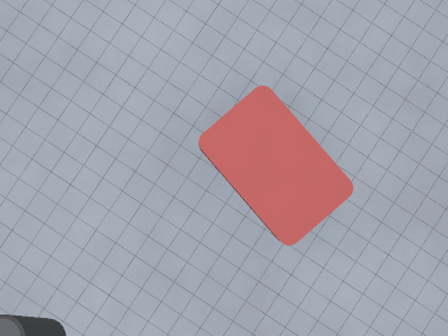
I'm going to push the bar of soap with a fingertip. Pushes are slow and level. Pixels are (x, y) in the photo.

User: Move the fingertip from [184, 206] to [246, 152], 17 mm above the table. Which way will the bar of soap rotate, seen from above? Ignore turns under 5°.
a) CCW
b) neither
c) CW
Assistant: c
